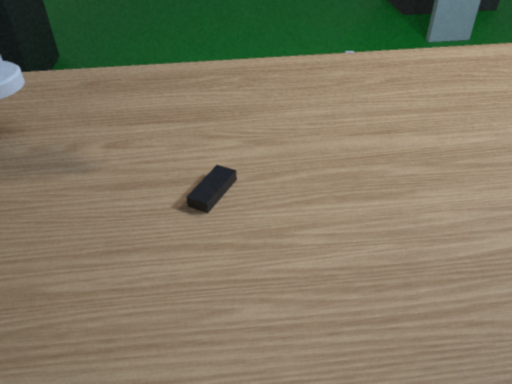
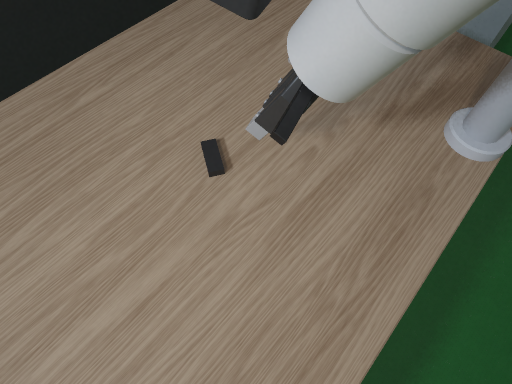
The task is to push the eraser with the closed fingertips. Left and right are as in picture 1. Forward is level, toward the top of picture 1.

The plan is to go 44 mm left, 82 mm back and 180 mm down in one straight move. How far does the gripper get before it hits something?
About 194 mm
